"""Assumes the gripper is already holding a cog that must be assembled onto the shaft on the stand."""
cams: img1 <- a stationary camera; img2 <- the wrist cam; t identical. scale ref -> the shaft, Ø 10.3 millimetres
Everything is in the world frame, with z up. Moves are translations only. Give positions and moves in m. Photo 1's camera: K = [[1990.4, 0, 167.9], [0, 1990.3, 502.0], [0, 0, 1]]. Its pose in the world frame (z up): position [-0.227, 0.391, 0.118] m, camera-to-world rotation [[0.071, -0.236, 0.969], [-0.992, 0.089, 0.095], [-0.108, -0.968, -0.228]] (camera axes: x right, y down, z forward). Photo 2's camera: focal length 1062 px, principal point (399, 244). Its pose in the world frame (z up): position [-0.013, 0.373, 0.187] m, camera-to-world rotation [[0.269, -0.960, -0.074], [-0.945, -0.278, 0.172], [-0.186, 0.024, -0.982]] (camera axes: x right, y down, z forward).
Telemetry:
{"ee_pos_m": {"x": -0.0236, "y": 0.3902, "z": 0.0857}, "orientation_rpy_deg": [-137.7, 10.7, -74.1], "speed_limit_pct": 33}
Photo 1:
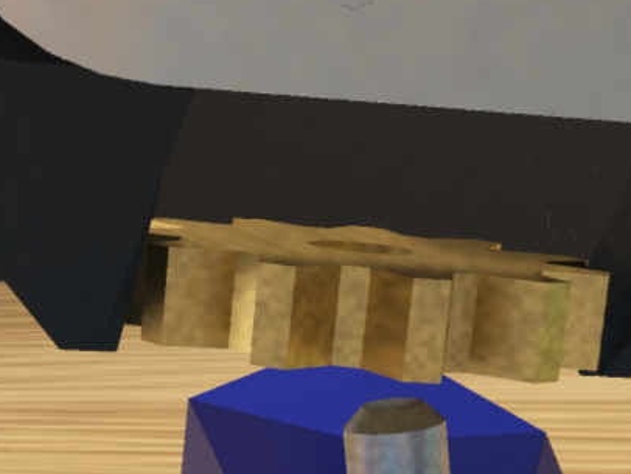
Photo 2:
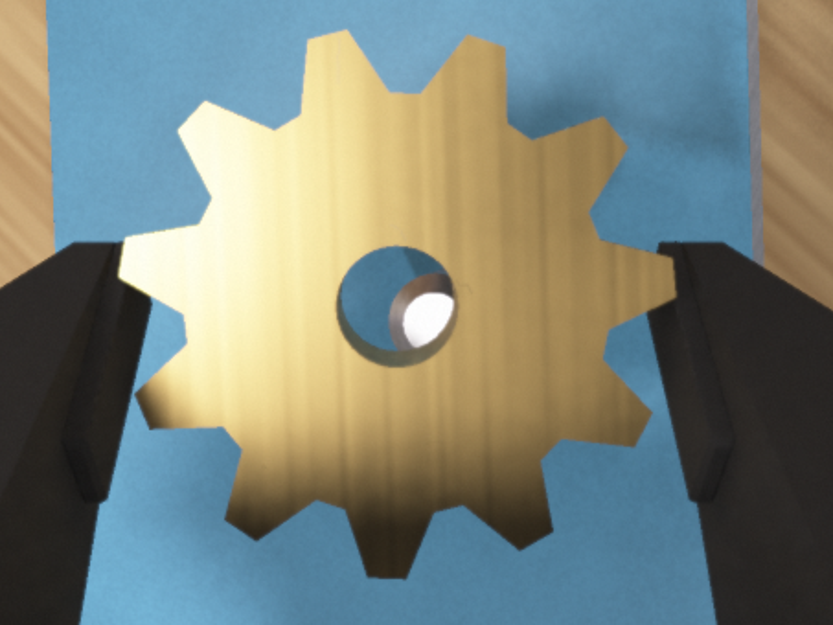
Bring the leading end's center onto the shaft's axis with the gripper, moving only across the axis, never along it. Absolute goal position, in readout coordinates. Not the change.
{"x": -0.0262, "y": 0.3868, "z": 0.0857}
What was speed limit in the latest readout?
33%
